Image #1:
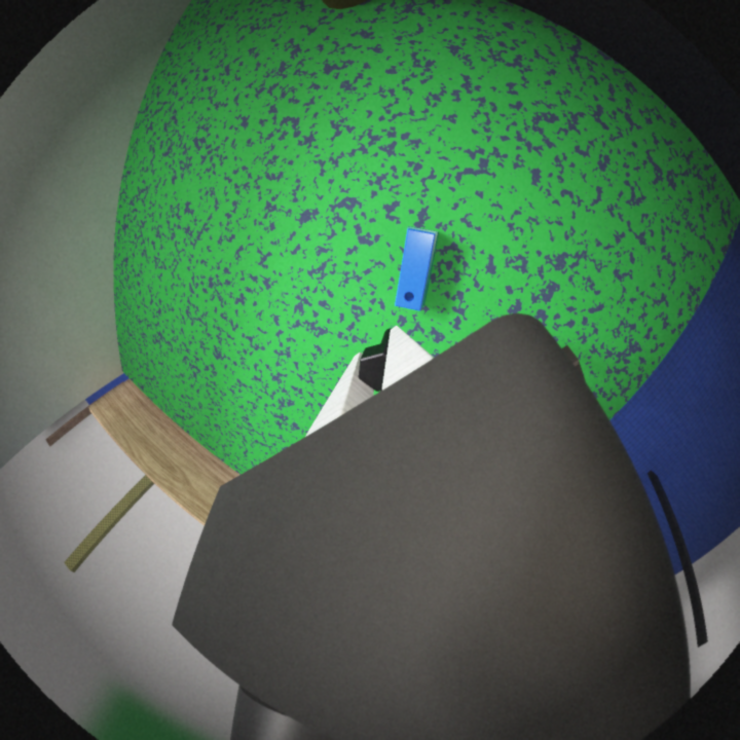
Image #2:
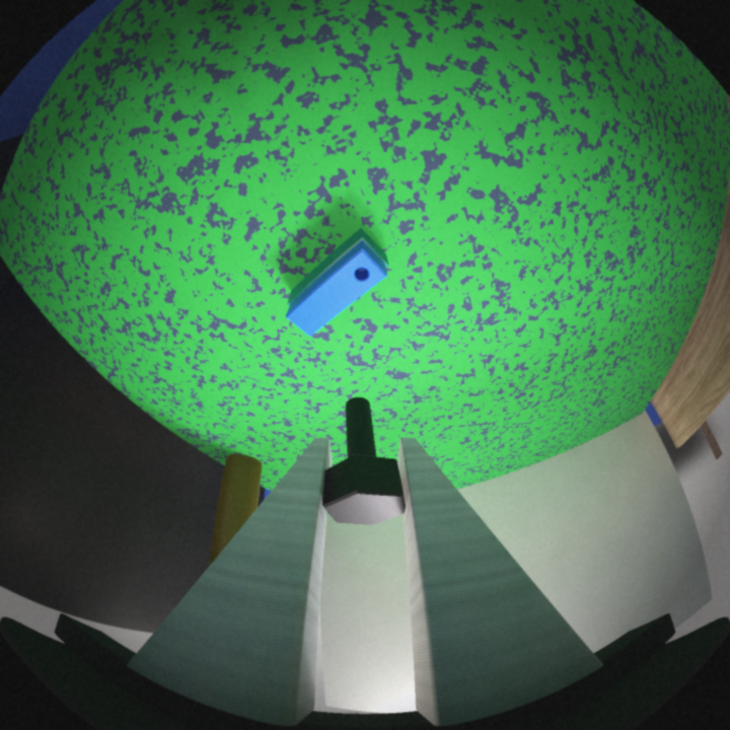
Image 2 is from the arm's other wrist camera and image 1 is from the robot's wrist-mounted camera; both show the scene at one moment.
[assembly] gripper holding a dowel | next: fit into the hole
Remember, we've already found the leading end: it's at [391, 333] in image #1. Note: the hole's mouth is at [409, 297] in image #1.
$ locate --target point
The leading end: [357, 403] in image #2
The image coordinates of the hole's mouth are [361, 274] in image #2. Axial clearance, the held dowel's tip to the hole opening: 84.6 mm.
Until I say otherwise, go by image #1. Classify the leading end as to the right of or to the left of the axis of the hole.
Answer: left
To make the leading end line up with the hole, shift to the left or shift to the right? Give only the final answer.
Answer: right
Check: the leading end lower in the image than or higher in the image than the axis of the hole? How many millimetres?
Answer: higher, 2.7 mm
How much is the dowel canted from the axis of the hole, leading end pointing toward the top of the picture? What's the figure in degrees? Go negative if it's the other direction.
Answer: +6.5
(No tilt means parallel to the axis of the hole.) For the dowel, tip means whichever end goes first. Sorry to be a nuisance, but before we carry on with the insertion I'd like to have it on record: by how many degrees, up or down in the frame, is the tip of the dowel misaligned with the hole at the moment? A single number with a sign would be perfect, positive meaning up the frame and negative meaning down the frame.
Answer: +6.5°
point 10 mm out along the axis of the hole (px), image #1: [408, 300]
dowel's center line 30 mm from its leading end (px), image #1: [380, 369]
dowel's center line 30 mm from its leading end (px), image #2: [365, 497]
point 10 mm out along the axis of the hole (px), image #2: [361, 282]
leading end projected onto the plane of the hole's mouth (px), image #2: [359, 278]
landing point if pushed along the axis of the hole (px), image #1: [408, 293]
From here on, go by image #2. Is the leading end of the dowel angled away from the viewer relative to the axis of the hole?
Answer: yes
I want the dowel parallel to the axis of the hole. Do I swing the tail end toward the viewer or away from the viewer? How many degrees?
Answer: away, 5.4°
